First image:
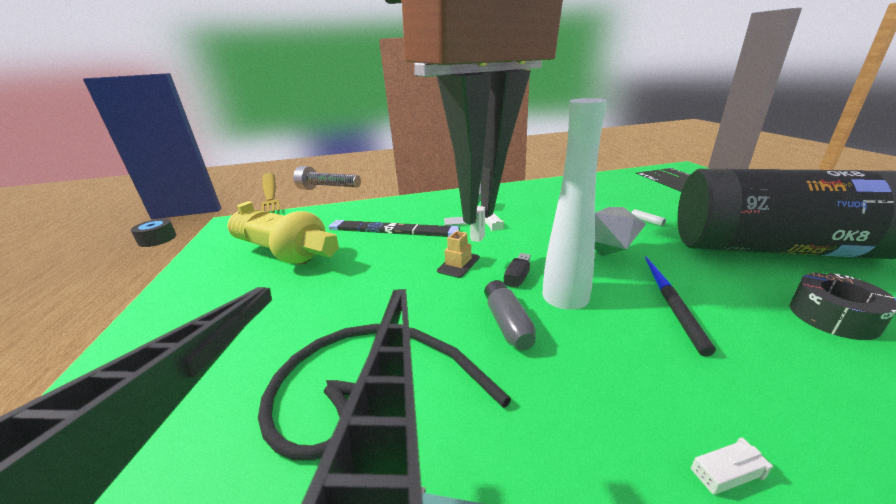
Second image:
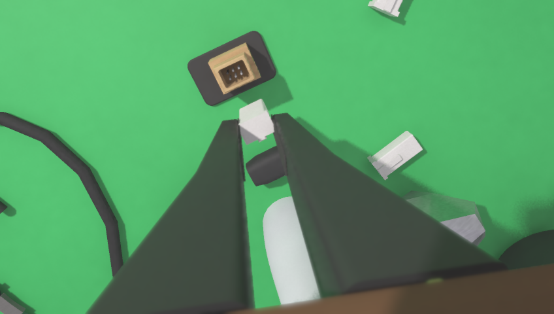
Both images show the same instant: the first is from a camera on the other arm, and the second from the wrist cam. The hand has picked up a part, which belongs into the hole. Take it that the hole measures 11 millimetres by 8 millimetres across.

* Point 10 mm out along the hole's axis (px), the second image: (234, 78)
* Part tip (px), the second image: (254, 111)
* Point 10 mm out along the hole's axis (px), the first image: (456, 223)

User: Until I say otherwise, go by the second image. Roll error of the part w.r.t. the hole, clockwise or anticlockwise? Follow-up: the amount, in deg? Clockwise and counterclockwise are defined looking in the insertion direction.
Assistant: 1° anticlockwise
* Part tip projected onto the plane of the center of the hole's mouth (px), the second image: (254, 111)

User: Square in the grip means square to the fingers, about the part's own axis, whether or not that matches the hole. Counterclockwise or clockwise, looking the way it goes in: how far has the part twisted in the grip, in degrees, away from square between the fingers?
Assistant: counterclockwise, 20 degrees

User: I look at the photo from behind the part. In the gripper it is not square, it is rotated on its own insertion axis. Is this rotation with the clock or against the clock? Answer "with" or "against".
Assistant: against
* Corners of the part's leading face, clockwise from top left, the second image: (238, 109), (261, 98), (269, 114), (246, 125)
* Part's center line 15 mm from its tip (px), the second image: (255, 121)
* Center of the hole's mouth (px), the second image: (234, 74)

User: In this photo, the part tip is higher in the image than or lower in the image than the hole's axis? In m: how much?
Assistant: 0.0154 m lower

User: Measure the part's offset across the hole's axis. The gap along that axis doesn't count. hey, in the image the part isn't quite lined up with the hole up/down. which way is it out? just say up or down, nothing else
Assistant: down

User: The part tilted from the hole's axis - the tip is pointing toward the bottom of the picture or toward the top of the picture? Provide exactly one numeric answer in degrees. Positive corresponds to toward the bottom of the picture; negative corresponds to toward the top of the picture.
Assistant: 0
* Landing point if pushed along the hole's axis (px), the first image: (477, 238)
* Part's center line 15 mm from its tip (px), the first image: (477, 220)
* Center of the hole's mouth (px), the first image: (457, 235)
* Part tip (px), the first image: (477, 238)

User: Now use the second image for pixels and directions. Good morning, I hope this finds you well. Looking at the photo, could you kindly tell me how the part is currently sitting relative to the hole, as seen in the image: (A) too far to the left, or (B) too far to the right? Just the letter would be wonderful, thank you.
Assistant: B
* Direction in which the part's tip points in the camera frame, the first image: [0.05, 0.88, 0.47]
